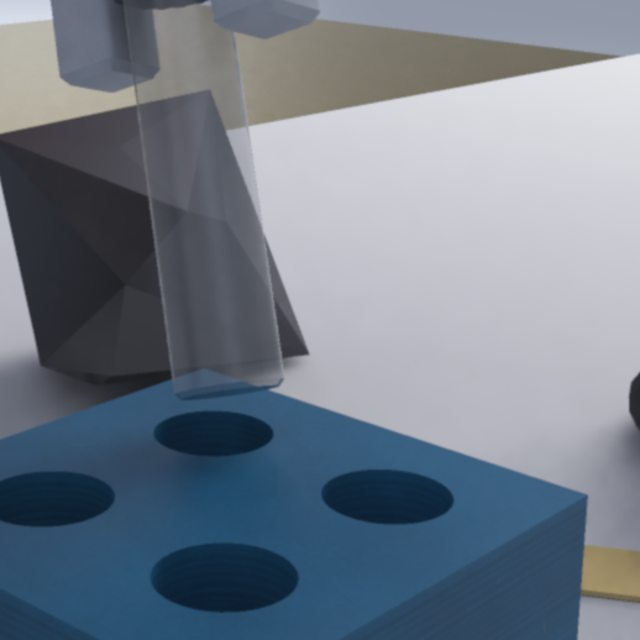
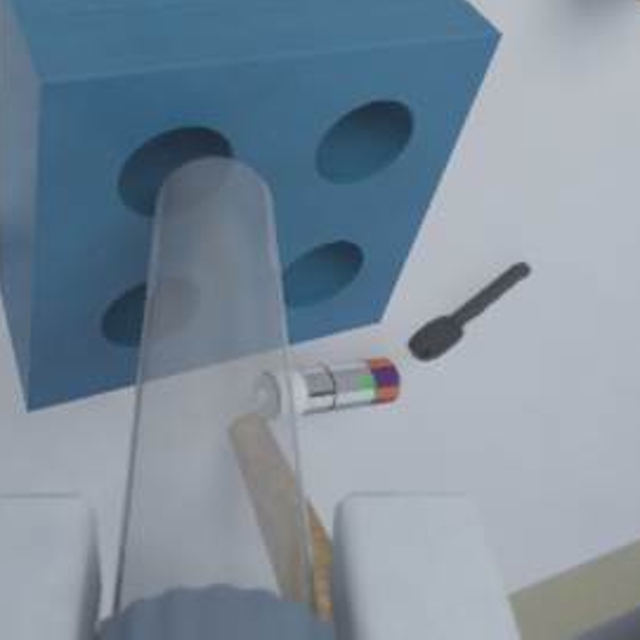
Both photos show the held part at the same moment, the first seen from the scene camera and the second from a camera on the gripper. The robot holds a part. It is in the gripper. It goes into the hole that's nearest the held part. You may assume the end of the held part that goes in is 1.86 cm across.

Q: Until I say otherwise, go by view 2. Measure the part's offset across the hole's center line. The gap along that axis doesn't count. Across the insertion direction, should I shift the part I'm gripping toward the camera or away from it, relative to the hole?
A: I should shift it toward the camera.

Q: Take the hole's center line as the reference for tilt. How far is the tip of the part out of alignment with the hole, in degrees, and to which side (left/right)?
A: 15 degrees, right

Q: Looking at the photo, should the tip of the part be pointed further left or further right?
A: It should be pointed further left.

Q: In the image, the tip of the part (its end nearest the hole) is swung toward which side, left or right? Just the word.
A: right

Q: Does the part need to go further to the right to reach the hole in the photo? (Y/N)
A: N

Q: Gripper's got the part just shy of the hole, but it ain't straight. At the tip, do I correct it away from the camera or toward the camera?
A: Toward

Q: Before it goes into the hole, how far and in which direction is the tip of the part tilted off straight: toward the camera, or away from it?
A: 21° away from the camera

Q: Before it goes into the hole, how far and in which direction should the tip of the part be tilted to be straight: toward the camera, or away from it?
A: 21° toward the camera
